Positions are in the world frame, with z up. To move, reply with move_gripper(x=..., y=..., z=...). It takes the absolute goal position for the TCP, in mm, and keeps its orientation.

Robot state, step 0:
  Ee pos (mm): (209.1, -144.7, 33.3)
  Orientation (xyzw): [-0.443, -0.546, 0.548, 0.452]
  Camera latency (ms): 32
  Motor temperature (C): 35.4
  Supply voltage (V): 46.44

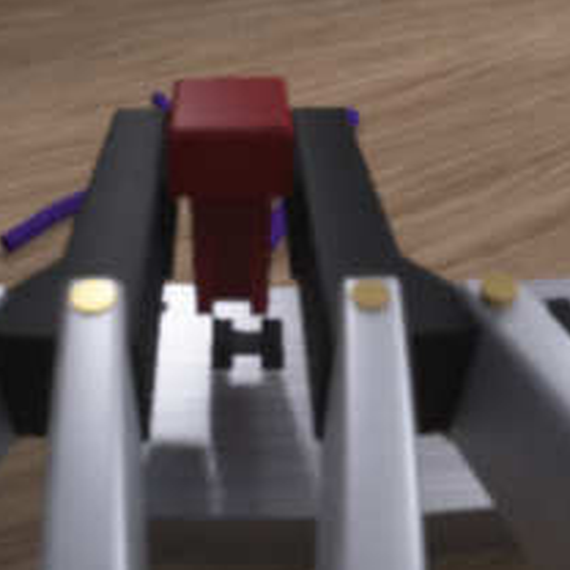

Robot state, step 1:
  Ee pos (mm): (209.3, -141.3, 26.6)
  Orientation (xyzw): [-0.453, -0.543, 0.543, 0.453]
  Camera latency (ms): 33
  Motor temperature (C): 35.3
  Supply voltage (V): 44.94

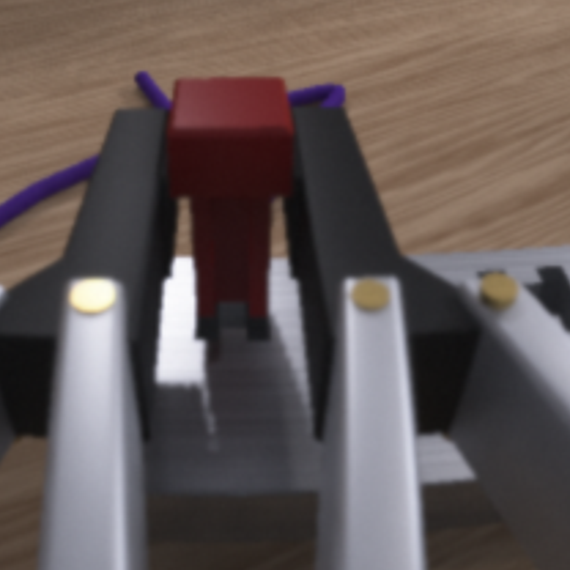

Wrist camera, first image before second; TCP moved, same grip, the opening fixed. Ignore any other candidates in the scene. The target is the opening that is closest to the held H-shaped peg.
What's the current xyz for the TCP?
(209.3, -141.3, 26.6)
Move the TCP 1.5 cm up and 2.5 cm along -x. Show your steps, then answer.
Now at (209.3, -141.3, 26.6)
Move by (-25.0, 0.0, 15.0)
x: 209.3 - 25.0 = 184.3
y: -141.3 + 0.0 = -141.3
z: 26.6 + 15.0 = 41.6
Final answer: move_gripper(x=184.3, y=-141.3, z=41.6)
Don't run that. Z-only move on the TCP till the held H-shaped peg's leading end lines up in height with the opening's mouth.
move_gripper(x=209.3, y=-141.3, z=21.0)
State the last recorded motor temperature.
35.3 C
